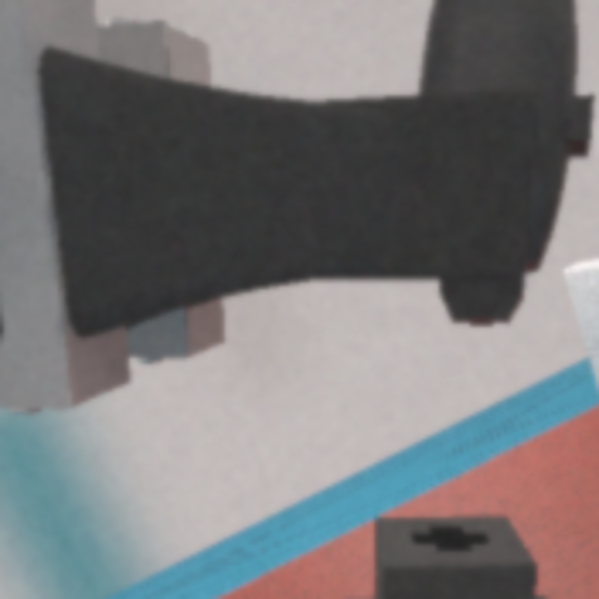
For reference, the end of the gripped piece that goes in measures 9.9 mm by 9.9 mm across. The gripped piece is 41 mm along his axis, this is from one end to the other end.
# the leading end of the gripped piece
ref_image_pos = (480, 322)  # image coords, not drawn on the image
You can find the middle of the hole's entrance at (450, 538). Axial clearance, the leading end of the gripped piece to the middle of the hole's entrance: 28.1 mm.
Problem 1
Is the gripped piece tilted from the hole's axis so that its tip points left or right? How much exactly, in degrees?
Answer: left, 1 degree
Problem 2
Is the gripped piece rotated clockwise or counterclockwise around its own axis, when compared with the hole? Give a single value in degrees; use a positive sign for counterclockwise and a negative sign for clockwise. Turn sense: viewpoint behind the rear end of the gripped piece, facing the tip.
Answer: -14
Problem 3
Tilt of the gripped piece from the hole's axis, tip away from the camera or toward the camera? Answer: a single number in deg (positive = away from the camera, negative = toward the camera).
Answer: -15
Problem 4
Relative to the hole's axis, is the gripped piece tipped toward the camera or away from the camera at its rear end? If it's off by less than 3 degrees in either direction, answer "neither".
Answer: away
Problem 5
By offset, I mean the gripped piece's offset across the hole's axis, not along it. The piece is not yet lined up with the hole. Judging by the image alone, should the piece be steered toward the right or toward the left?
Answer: Toward the left
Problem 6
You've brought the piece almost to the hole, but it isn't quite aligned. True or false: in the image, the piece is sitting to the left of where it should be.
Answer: False
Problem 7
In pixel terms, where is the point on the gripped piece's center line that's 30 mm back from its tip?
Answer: (498, 57)
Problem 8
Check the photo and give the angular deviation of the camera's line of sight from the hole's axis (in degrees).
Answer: 70 degrees
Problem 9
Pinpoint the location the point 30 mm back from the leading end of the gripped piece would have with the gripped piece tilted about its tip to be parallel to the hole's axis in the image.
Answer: (494, 36)
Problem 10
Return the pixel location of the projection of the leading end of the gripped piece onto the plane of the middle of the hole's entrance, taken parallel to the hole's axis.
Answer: (468, 540)
